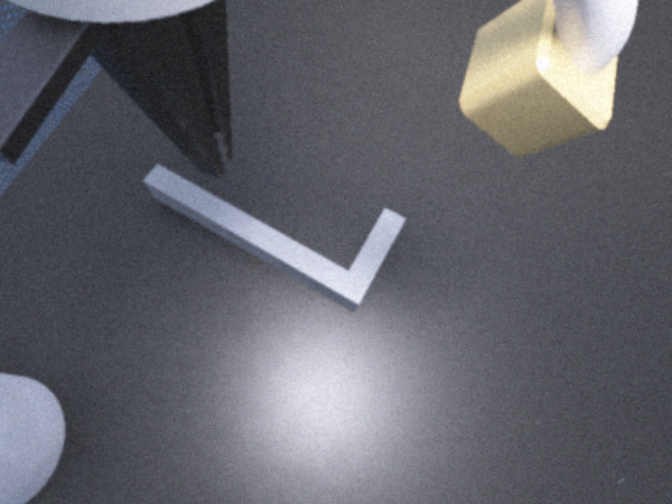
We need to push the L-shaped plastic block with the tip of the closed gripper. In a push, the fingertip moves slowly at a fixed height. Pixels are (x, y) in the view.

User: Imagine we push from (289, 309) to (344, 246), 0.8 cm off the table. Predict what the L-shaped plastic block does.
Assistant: It slides, and turns counterclockwise by about 25° (seen from above).
